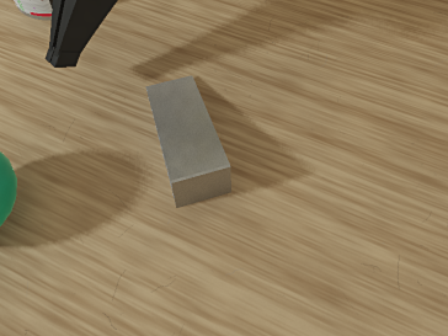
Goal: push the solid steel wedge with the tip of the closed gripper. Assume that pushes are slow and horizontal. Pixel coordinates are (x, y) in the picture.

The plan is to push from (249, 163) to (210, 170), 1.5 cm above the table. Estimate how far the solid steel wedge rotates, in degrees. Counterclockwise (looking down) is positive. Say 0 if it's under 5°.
-16
